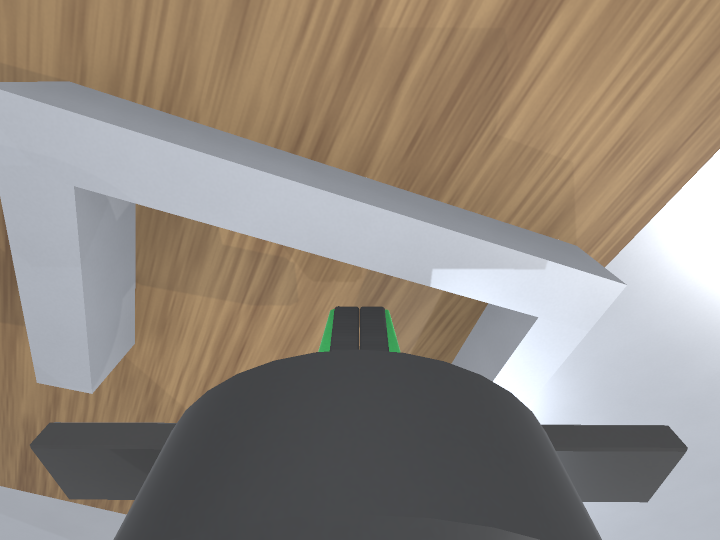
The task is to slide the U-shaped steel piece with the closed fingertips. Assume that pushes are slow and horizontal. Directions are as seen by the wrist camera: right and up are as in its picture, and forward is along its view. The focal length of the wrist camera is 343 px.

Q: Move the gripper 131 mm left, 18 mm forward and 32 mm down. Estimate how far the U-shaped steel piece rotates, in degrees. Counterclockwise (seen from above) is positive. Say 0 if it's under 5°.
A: 0

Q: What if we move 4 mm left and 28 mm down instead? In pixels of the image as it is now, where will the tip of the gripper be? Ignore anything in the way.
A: (348, 413)

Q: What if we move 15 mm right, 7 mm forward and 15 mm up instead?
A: (400, 285)

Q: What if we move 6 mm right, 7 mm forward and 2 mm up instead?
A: (375, 322)
